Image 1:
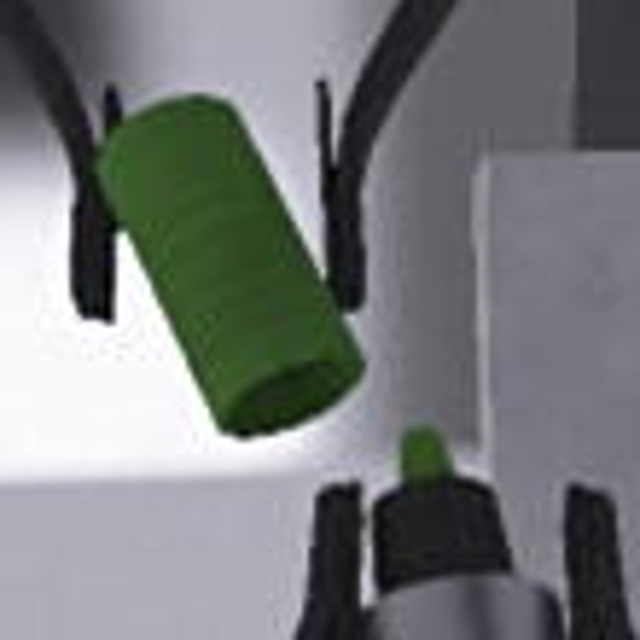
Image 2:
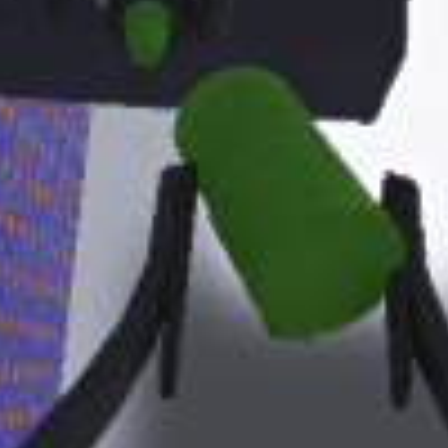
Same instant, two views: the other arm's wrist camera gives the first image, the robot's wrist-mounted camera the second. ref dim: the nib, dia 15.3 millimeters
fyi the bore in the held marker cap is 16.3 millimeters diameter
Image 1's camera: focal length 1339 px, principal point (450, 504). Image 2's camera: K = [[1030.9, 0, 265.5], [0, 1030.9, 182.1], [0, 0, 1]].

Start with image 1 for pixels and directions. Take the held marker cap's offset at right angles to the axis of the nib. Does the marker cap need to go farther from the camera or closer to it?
Closer to the camera, by 4.1 mm.
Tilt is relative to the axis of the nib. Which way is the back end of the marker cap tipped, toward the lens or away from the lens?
Toward the lens
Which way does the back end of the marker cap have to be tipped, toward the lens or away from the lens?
Away from the lens
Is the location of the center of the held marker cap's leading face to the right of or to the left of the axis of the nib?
Left
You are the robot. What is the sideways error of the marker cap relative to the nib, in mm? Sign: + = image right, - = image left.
-13.7 mm
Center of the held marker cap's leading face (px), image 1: (292, 397)
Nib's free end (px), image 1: (420, 437)
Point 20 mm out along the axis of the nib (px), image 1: (396, 294)
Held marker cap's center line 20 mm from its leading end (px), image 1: (224, 258)
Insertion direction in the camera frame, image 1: [0.15, 0.86, -0.48]
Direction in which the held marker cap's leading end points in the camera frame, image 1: [0.44, 0.86, -0.28]
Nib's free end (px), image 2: (145, 54)
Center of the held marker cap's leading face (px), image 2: (234, 123)
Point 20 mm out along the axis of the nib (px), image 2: (138, 142)
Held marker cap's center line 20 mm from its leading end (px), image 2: (283, 197)
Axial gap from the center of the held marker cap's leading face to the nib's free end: 10.3 mm
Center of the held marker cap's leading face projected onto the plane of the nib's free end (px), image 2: (234, 80)
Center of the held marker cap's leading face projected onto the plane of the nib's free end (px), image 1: (300, 473)
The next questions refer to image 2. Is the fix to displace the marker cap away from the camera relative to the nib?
No
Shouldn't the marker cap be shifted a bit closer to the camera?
Yes
